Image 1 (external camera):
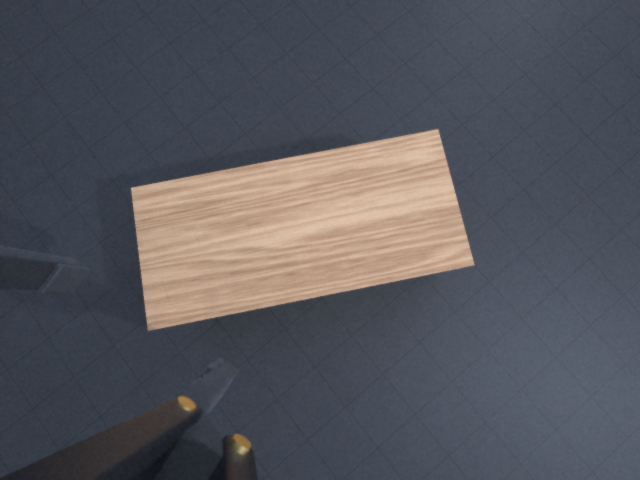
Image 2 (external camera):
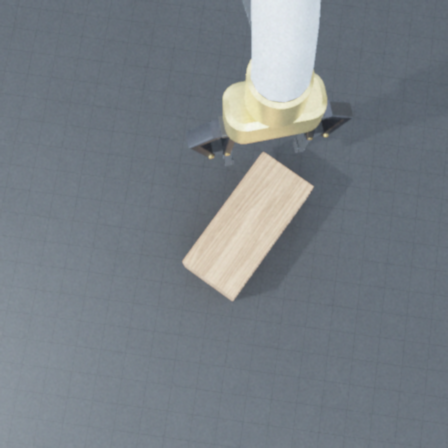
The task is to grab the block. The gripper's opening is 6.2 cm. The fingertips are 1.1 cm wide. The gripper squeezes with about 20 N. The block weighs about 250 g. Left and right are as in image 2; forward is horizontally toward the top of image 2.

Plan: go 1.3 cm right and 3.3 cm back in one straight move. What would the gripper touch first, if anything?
Nothing
